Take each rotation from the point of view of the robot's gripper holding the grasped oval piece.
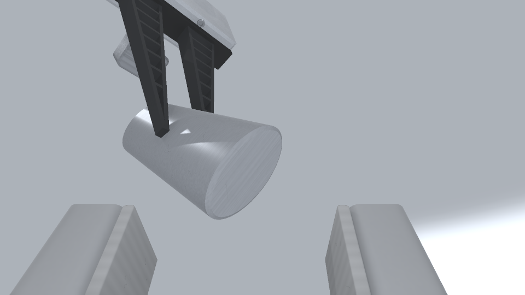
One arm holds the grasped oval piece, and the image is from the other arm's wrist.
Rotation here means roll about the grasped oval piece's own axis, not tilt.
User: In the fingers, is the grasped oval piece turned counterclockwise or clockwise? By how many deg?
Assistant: Counterclockwise, 17°
